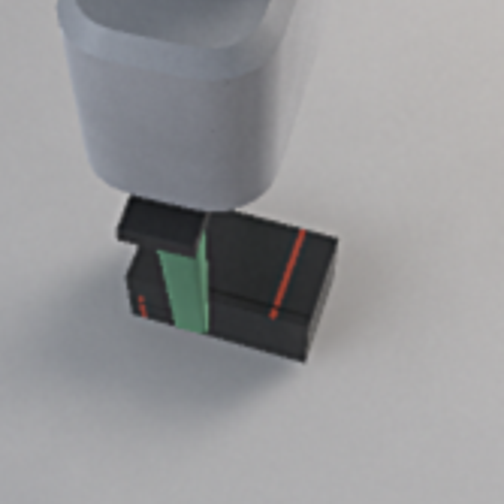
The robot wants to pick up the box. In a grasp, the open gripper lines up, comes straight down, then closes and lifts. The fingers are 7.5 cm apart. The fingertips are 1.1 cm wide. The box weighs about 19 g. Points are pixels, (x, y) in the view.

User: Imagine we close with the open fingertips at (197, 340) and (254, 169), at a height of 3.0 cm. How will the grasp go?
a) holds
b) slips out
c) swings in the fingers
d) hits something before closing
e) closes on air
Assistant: e
